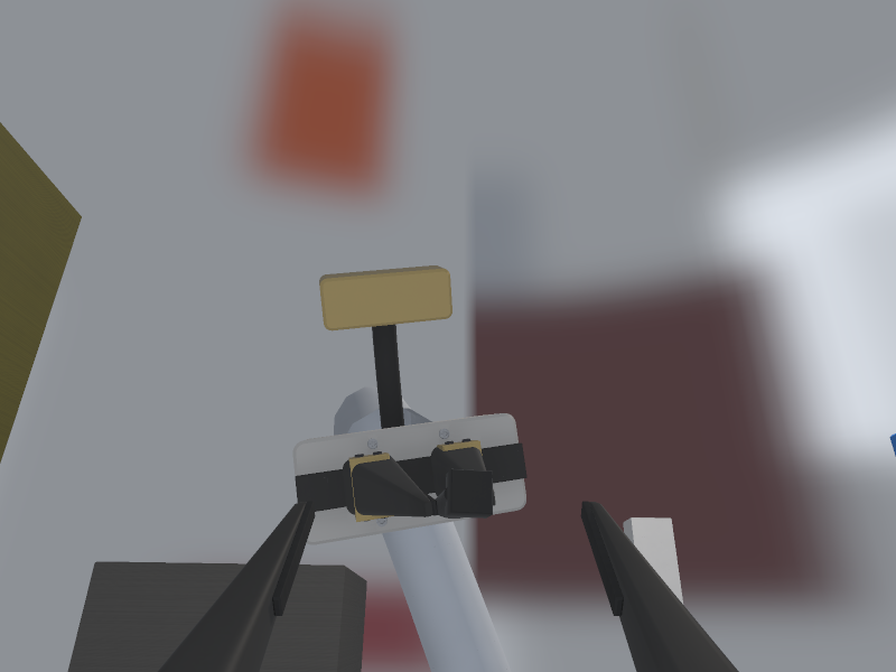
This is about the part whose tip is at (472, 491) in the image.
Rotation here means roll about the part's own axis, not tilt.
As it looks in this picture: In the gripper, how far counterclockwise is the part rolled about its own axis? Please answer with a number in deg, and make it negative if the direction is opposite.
-11

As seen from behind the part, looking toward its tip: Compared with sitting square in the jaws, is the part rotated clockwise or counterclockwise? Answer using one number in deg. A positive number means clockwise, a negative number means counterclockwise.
-11

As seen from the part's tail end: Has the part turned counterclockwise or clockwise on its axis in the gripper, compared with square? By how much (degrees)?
Counterclockwise, 11 degrees

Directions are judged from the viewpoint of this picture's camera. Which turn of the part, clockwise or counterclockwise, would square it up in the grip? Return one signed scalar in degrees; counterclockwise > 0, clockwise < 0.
11

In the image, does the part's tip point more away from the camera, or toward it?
Toward
